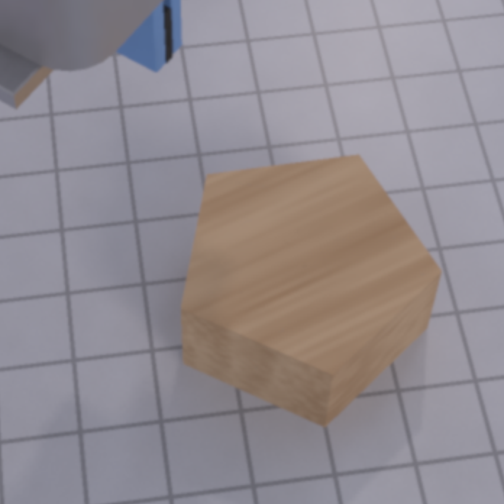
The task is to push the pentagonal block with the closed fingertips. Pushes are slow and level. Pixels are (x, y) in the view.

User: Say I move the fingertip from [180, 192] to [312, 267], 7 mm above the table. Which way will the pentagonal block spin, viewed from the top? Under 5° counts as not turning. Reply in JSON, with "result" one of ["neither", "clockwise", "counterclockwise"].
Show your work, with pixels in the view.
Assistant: In the view, it goes mostly right.
The center of mass is at [301, 283]. Projected to the push's height, it's at [299, 300].
The push's line passes above the center of mass.
Pushing right, above the center of mass, turns it clockwise.
Answer: {"result": "clockwise"}
